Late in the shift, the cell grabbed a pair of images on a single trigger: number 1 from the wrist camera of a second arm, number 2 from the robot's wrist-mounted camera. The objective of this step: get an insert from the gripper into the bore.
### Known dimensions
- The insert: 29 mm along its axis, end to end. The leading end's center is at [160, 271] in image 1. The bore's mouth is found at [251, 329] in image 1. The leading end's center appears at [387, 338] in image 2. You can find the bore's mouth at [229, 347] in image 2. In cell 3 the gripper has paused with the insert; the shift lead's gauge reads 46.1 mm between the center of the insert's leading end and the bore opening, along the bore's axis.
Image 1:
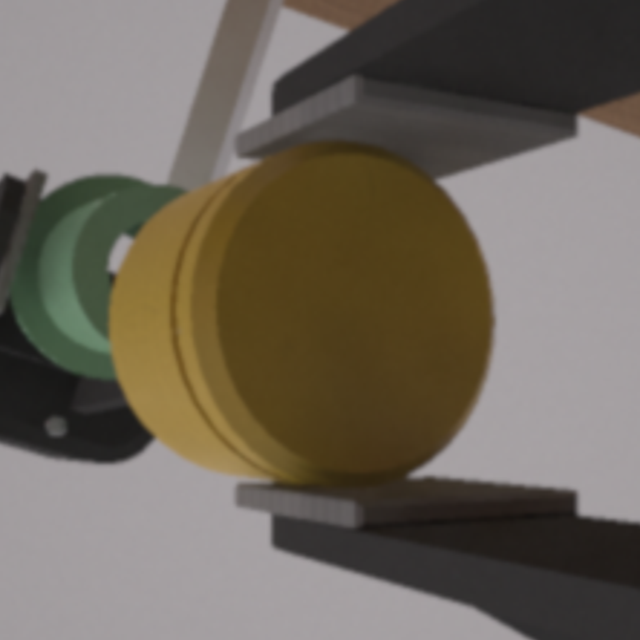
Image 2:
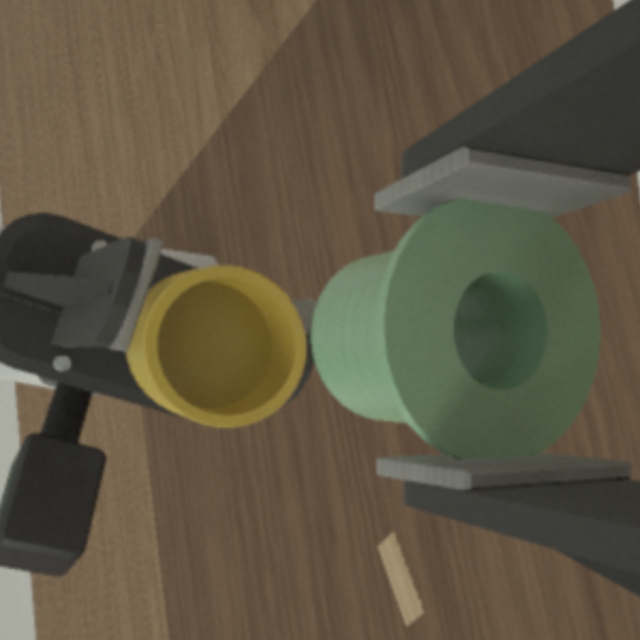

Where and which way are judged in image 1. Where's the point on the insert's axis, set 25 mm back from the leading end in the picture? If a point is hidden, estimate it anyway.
[118, 277]
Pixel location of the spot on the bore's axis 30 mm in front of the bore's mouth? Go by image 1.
[156, 343]
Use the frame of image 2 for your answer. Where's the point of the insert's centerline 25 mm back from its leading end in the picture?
[481, 332]
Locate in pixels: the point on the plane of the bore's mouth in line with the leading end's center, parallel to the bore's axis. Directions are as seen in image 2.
[292, 335]
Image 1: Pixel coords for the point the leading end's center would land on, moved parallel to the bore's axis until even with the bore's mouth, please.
[304, 228]
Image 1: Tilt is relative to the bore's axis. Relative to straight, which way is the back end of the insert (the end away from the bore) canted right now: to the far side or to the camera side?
Far side
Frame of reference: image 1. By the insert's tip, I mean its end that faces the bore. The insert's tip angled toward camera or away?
toward
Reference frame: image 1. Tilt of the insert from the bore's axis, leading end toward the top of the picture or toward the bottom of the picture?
down
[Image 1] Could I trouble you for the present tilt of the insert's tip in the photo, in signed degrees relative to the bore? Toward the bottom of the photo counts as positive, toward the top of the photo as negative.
+2.9°
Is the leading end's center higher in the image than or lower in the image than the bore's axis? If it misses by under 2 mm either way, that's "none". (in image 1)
higher
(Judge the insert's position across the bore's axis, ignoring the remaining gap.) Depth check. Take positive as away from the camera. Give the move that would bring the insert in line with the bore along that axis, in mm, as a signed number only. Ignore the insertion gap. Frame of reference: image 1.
-9.1
